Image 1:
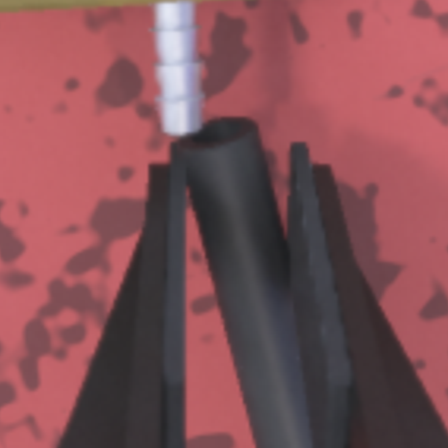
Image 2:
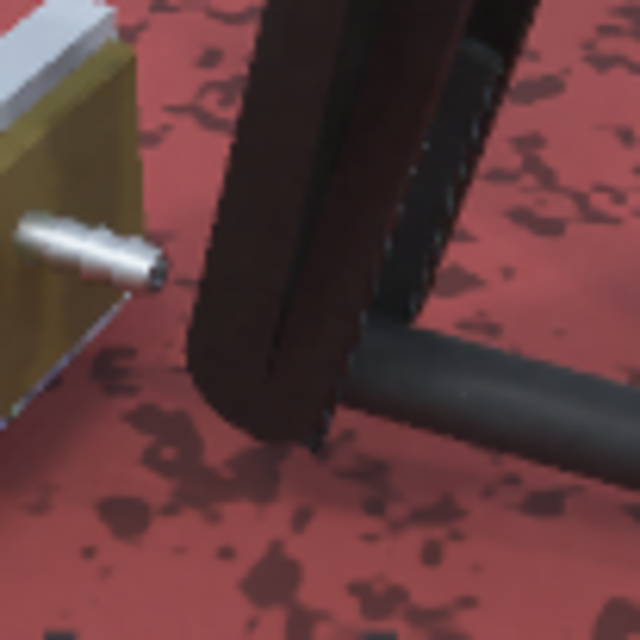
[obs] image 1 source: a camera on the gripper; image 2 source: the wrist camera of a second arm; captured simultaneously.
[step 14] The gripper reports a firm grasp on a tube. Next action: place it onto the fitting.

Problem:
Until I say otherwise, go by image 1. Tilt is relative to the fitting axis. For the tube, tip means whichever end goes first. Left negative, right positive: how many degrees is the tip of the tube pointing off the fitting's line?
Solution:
-11°

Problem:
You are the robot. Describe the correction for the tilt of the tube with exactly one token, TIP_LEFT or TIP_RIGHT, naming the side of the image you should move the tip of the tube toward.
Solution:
TIP_RIGHT

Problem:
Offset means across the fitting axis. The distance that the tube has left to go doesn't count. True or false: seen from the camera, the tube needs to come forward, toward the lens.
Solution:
True

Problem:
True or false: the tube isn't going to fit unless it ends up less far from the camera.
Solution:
True

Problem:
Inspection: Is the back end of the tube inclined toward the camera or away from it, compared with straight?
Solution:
The back end is inclined 7° away from the camera.
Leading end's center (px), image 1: (216, 132)
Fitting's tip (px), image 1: (181, 128)
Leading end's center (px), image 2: (199, 315)
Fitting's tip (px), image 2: (158, 274)
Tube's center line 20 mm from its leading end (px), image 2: (402, 372)
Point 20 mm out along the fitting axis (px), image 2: (351, 333)
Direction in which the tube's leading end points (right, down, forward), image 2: [-0.94, -0.25, 0.24]
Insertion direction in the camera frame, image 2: [-0.86, -0.24, 0.45]
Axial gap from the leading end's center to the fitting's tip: 2.1 mm
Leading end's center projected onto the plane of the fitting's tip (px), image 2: (180, 309)
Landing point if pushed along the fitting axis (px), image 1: (215, 113)

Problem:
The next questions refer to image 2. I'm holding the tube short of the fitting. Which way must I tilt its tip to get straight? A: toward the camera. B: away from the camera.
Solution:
B

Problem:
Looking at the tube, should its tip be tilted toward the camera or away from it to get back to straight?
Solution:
away
